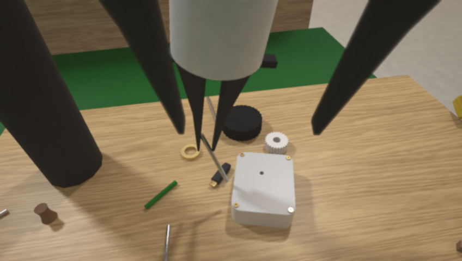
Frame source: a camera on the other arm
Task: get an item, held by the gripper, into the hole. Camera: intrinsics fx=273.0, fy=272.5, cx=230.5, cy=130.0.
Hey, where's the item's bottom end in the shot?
(227,181)

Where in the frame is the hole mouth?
(261,173)

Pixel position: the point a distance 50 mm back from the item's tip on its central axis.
(207,146)

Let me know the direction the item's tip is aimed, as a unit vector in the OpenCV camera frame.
[0.38, 0.78, 0.49]

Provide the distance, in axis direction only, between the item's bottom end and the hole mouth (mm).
4.9 mm

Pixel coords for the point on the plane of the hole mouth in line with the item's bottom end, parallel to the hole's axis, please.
(227,183)

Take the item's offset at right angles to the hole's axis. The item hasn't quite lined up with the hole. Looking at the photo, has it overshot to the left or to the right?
It has overshot to the left.

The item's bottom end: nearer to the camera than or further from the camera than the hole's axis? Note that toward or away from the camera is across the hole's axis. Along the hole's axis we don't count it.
nearer

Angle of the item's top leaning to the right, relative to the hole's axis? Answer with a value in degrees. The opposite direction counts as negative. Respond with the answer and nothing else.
-21.7

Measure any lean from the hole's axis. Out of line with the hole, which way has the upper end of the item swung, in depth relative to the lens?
Away from the lens

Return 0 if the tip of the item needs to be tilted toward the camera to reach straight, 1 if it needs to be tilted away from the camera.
1

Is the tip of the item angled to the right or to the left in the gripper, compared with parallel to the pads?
right
